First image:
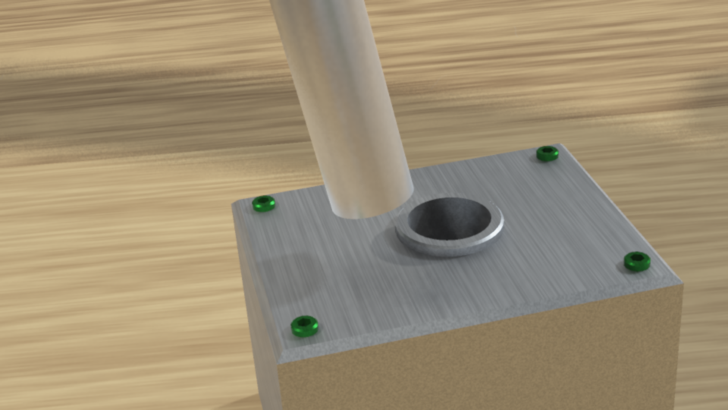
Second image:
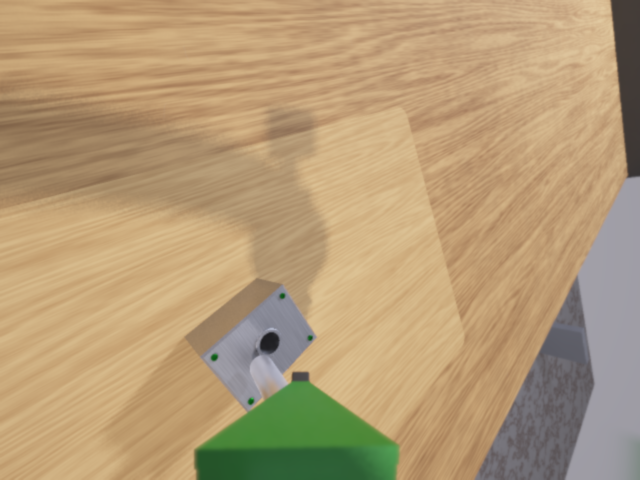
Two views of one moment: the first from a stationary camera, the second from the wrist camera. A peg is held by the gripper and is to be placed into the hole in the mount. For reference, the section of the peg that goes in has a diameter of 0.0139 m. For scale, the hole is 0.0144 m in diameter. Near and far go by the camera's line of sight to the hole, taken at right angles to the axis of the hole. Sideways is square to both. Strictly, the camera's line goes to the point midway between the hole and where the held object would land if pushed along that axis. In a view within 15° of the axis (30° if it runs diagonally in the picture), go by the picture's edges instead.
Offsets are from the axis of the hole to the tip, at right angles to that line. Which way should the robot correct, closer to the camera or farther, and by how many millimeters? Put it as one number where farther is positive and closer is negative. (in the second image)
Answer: +0.7 mm

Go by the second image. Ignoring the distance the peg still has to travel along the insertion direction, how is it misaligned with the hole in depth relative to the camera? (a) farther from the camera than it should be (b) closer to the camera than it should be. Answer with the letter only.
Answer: b

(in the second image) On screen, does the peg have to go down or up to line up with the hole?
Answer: Up

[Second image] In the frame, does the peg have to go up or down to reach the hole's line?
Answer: It has to go up in the frame.

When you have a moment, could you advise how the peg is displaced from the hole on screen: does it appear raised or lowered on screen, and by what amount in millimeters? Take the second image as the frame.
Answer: Lowered, 13.9 mm

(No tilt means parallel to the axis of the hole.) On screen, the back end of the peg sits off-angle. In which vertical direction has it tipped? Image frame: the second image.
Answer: Down

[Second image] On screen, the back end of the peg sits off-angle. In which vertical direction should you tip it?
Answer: Up

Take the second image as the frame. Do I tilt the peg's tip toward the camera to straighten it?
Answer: Yes.

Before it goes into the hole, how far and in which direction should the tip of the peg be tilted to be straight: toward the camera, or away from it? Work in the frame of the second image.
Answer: 9° toward the camera
